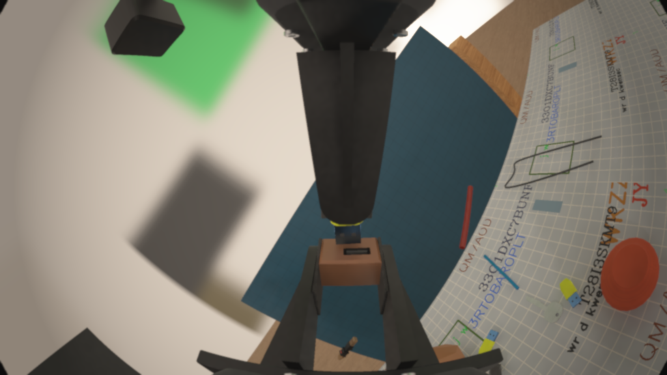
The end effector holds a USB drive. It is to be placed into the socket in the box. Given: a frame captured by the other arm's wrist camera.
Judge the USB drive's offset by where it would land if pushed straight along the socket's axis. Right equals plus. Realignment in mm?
4.0 mm

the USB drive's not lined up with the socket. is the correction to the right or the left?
to the right

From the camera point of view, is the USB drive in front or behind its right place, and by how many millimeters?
Behind, 5.3 mm

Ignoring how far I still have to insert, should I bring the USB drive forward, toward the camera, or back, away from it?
I should bring it forward.

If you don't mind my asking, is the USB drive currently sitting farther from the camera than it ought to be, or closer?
farther
